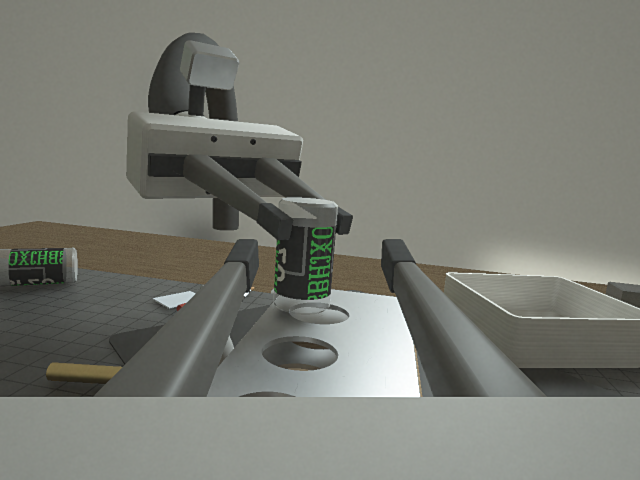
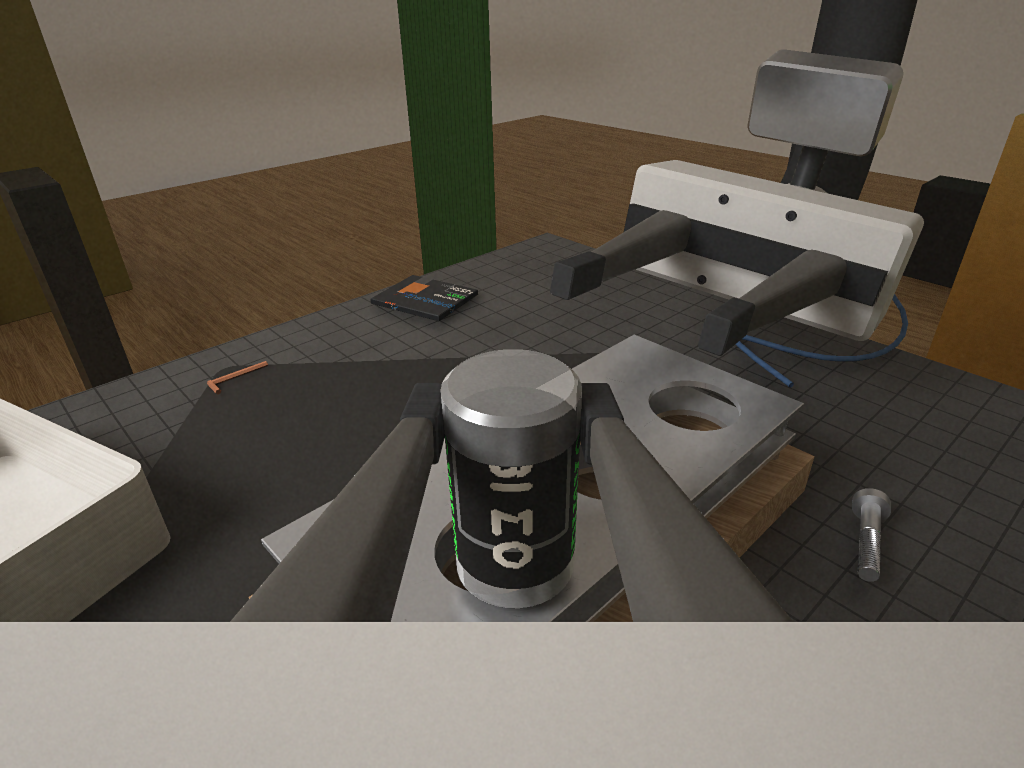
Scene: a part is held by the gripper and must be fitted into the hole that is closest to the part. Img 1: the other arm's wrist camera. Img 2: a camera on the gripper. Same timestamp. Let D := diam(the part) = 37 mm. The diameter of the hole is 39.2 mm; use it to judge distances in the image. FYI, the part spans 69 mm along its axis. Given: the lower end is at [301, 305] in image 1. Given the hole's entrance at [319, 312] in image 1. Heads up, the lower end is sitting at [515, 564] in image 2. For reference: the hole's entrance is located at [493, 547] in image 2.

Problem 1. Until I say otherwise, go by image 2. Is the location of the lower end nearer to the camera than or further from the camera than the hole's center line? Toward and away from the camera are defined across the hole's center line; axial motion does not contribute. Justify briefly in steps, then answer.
Image 2: lower end at [515, 564], hole at [493, 547]
Image 1: lower end at [301, 305], hole at [319, 312]
Let g be the gap along the axis, d the offset away from image 2's camera, and s the offset to the right in image 2
s ≈ 6.9 mm
In image 2 it looks -5.7 mm out along the axis: 0.69 g + 0.72 d - 0.02 s = -5.7
In image 1 it looks 3.6 mm out along the axis: 0.94 g - 0.26 d - 0.23 s = 3.6
Solving: g = 2.7 mm, d = -10.3 mm
Answer: nearer
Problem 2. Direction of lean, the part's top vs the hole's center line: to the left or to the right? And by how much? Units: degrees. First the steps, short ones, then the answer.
Lower end at [515, 564]
50 mm back along its center line: [512, 438]
If it were straight, that would be at [512, 438]
The difference has a component of 0.0 px to the left
At about 3.63 px/mm, that's 0.0 / 3.63 = 0.0 mm
Its top leans asin(0.0 / 50) = 0° that way
Answer: 0°
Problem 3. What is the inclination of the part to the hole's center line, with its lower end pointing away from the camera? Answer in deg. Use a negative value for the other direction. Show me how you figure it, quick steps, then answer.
If it were straight, the part would be seen about 42° from end-on
It's seen about 42° from end-on
Its top leans 42 - 42 = 0°
Answer: 0
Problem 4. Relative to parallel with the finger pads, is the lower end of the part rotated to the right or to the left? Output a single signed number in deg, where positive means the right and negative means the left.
1
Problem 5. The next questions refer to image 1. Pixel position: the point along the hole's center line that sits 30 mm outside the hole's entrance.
[322, 267]
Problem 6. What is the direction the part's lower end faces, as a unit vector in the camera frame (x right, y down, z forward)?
[-0.07, 0.98, 0.19]
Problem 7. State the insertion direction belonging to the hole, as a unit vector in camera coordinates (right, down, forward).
[-0.07, 0.98, 0.19]
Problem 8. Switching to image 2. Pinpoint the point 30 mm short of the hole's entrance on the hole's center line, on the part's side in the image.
[490, 477]
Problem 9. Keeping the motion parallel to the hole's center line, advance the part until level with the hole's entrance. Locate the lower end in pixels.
[515, 570]
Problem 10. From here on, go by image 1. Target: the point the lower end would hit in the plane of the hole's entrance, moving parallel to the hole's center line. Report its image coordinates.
[301, 309]
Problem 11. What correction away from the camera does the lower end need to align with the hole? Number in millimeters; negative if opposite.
-3.6
